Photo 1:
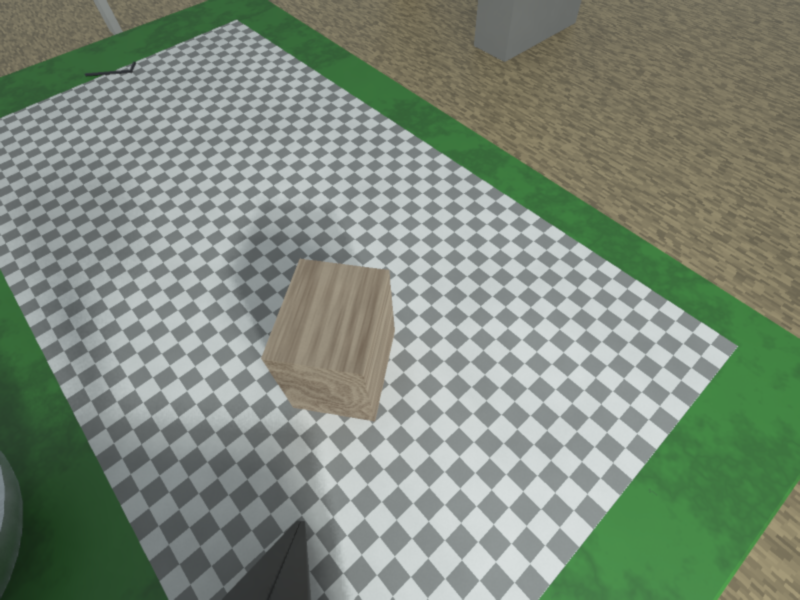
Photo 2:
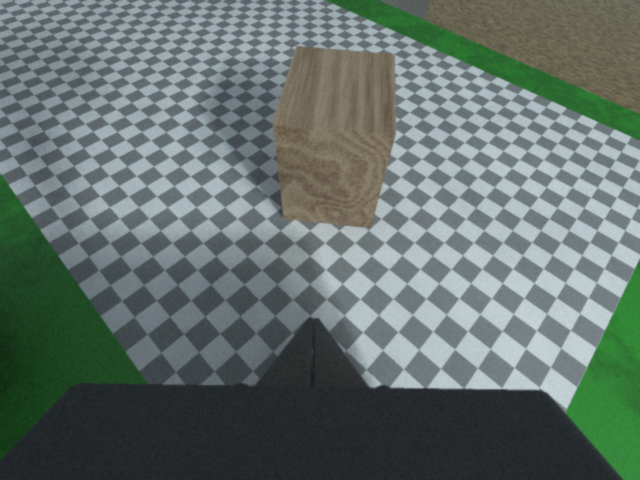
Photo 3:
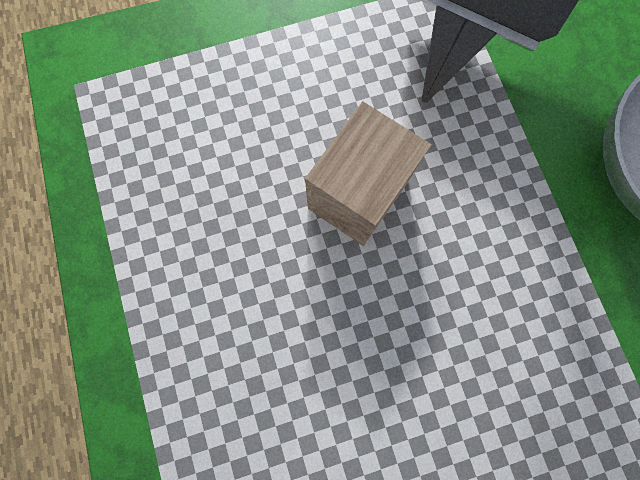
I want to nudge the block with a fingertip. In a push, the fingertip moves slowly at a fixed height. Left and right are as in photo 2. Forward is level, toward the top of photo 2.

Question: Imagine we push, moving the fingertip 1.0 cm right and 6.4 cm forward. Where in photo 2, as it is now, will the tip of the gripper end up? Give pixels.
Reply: (333, 208)

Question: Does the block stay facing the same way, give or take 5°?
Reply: Yes

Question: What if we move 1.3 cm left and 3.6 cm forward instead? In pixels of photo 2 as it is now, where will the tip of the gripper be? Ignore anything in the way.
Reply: (287, 251)

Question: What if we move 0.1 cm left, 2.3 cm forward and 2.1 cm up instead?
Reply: (312, 253)

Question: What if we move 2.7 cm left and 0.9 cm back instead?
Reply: (250, 343)

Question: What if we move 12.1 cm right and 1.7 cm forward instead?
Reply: (565, 289)
